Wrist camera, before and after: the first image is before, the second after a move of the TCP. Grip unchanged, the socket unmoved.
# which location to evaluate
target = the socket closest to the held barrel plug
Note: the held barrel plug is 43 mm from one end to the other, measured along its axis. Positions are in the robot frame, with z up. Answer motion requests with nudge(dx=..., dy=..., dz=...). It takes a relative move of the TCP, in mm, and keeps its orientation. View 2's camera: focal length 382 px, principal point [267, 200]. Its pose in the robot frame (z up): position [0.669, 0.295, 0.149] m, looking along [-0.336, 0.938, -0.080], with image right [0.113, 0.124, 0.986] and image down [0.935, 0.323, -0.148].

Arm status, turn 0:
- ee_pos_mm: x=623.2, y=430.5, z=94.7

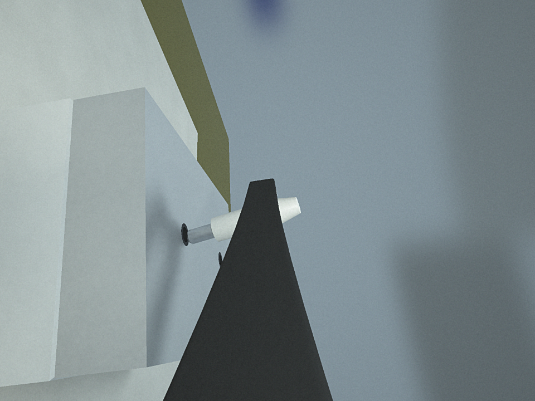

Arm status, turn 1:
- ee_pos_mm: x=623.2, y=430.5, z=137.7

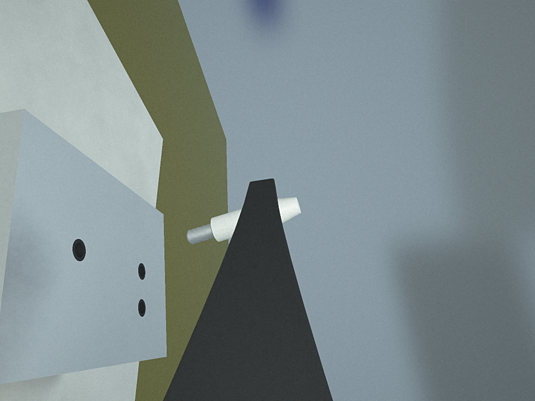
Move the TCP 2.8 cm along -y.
nudge(dx=0.0, dy=-28.0, dz=0.0)
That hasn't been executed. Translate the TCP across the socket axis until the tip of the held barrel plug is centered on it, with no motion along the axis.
nudge(dx=-1.9, dy=1.8, dz=0.0)
